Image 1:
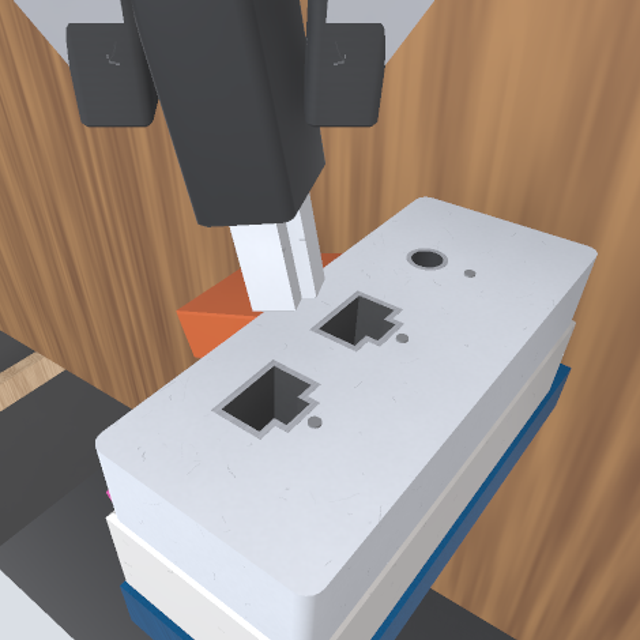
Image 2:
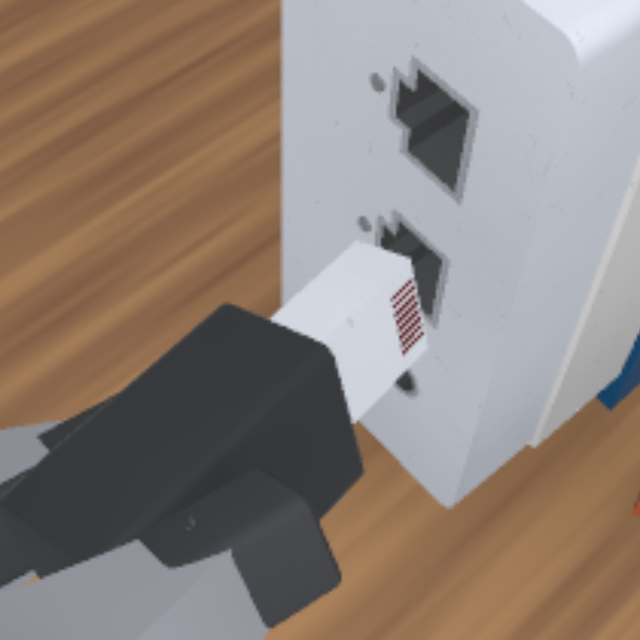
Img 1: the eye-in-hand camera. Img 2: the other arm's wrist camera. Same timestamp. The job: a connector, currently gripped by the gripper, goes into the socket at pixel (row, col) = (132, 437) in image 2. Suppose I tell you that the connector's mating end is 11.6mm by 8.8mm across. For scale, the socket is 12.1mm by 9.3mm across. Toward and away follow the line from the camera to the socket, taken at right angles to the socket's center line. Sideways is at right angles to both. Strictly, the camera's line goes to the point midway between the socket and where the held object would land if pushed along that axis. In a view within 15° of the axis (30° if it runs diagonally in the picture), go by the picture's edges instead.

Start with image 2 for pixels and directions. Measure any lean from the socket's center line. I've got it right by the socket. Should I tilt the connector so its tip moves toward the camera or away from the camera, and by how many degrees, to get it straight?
Tip toward the camera, 9°

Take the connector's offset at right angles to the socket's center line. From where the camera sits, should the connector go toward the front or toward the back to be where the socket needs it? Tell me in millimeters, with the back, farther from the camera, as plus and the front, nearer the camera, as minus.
-8.0 mm

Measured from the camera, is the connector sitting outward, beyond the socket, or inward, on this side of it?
Outward

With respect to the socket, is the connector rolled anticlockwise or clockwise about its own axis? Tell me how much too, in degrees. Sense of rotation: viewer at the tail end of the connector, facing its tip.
Anticlockwise, 21°

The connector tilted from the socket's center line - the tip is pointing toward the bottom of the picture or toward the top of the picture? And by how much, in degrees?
Up, 7°

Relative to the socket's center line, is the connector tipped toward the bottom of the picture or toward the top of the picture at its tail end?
Down

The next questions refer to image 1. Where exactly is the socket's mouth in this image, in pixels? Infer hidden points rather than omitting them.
[267, 397]

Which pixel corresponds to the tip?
[285, 290]

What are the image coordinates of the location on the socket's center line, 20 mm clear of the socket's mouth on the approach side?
[264, 280]

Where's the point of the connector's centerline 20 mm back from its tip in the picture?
[256, 159]

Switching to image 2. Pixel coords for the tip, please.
[394, 293]

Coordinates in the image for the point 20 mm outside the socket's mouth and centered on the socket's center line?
[274, 236]

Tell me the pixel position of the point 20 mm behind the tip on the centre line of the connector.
[261, 421]

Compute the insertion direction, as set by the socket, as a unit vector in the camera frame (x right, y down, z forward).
[0.74, -0.46, 0.49]

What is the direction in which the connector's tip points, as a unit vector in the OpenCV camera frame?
[0.60, -0.50, 0.63]

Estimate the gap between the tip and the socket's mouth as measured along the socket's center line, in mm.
9.7 mm

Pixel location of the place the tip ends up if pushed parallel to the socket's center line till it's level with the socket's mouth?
[464, 243]

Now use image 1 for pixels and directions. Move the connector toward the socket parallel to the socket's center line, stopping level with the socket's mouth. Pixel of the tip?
[285, 340]

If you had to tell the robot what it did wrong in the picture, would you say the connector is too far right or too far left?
I'd say it's too far right.

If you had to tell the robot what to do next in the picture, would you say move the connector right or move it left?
I'd say move it left.

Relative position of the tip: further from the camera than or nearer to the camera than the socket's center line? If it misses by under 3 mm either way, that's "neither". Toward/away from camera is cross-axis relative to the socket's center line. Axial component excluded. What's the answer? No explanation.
Further
